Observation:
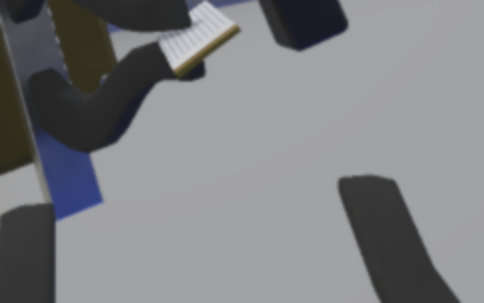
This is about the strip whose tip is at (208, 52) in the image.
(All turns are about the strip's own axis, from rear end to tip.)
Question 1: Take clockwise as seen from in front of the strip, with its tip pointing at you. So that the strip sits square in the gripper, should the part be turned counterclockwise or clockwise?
clockwise

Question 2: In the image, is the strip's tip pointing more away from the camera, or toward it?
toward
